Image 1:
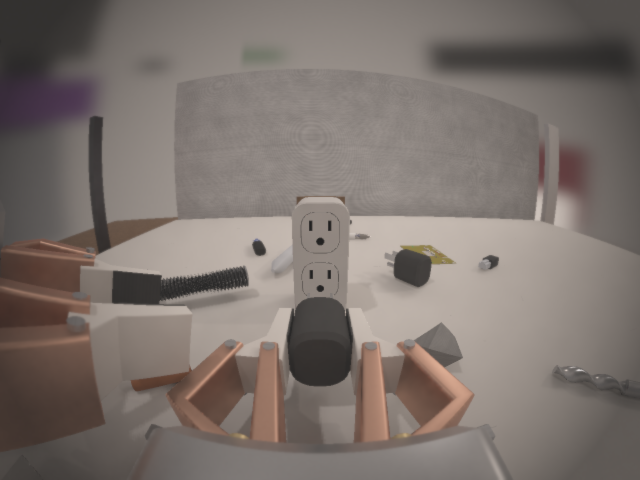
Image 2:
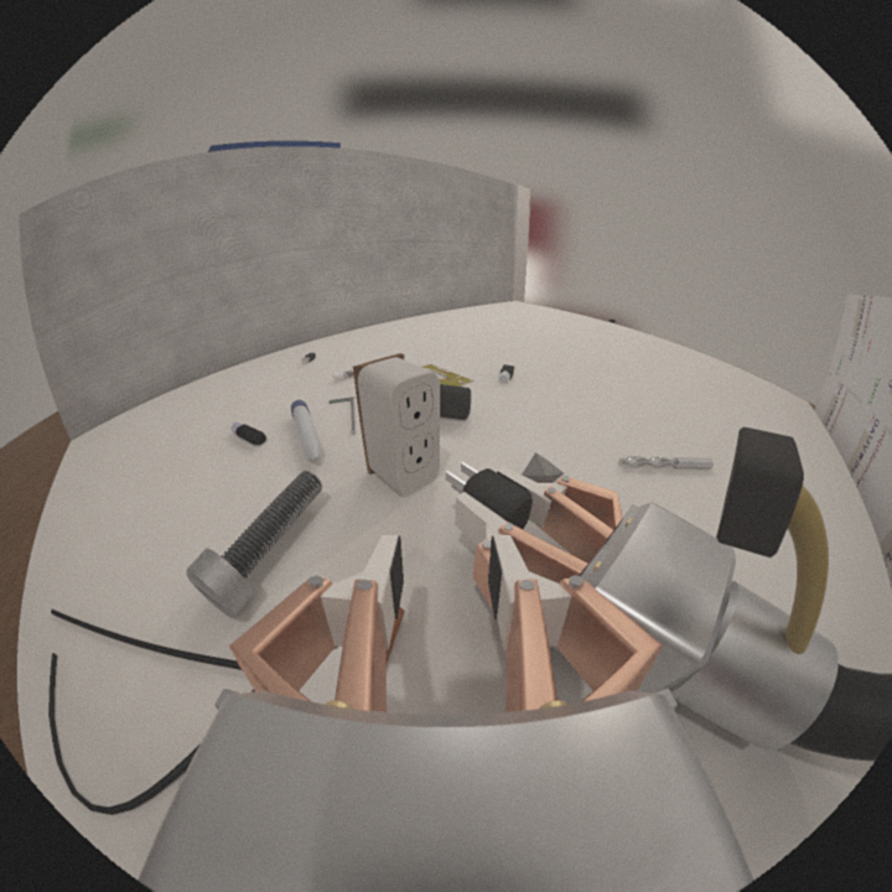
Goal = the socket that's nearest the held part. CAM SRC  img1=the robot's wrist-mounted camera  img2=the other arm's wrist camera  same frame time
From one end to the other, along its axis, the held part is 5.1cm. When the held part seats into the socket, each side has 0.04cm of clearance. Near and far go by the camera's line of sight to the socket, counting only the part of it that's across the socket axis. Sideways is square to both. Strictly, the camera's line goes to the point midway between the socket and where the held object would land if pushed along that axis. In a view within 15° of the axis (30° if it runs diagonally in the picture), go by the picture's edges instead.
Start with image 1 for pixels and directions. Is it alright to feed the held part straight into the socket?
Yes. It's lined up and straight, so guide it straight in.
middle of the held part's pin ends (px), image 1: (320, 305)
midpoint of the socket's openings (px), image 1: (320, 281)
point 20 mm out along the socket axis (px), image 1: (320, 293)
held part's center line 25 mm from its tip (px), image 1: (320, 329)
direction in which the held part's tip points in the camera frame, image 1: [0.00, -0.26, 0.97]
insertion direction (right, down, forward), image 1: [0.00, -0.26, 0.97]
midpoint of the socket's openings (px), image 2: (418, 453)
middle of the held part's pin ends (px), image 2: (453, 477)
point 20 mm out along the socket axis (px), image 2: (438, 466)
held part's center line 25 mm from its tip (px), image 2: (483, 497)
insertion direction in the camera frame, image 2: [-0.67, -0.41, 0.61]
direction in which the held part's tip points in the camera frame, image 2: [-0.67, -0.41, 0.61]
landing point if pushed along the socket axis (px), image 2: (418, 453)
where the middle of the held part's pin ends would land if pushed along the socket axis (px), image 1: (319, 281)
